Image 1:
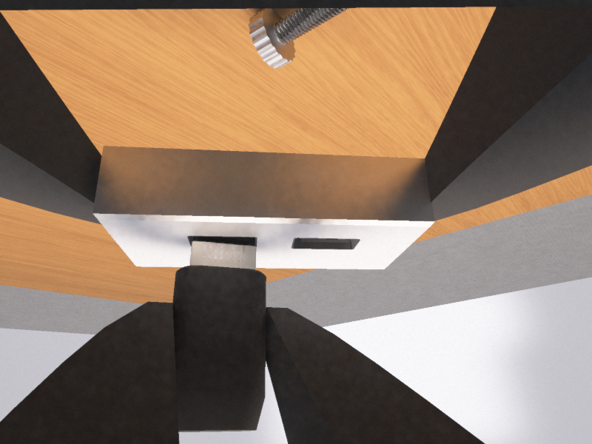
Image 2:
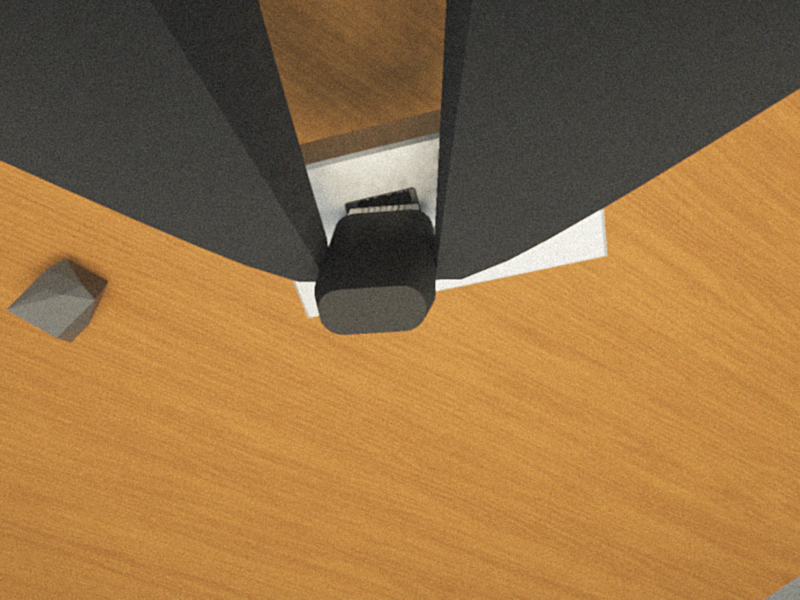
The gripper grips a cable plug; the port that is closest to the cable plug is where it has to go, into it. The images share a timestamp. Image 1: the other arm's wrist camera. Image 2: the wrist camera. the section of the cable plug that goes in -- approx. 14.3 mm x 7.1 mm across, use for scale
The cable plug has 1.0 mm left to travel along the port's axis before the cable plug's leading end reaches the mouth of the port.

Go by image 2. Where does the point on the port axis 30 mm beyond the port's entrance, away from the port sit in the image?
[378, 287]

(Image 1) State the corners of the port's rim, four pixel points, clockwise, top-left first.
[188, 236], [255, 237], [255, 247], [192, 246]

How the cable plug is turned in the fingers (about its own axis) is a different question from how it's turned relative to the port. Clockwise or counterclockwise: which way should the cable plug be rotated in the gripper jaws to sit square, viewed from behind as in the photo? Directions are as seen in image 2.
Clockwise

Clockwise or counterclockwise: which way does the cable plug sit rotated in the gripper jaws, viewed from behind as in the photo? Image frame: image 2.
Counterclockwise

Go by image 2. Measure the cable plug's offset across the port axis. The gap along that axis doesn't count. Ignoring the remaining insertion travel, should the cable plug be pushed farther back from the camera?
No.

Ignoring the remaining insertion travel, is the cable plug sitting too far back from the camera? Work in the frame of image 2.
Yes.

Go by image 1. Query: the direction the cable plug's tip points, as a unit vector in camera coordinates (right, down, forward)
[-0.02, -0.90, 0.44]

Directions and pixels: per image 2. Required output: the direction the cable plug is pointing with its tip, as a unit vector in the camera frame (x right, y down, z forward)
[0.03, -0.47, 0.88]

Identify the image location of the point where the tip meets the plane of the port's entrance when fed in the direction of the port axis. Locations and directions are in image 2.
[385, 220]

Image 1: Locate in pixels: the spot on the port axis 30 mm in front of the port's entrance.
[217, 381]

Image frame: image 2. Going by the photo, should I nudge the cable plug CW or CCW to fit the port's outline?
Nudge it 9° CCW.

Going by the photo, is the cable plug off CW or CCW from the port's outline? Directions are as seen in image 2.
It's off 9° CW.

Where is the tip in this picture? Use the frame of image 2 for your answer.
[385, 222]

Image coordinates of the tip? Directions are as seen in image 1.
[223, 248]

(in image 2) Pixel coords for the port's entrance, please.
[383, 211]

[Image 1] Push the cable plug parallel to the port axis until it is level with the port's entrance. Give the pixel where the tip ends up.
[223, 244]

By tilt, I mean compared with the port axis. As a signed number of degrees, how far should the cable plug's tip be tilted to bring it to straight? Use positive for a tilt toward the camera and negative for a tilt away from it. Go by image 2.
+5°

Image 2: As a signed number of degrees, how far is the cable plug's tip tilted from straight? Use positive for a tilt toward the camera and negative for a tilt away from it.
-5°

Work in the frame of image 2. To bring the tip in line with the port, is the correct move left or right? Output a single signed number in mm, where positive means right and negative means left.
-0.5

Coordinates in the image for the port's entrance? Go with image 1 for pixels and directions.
[223, 242]

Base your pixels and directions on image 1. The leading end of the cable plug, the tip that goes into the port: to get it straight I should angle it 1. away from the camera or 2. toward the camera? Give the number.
2

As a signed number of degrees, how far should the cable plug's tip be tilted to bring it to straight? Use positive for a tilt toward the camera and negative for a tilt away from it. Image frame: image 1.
+5°
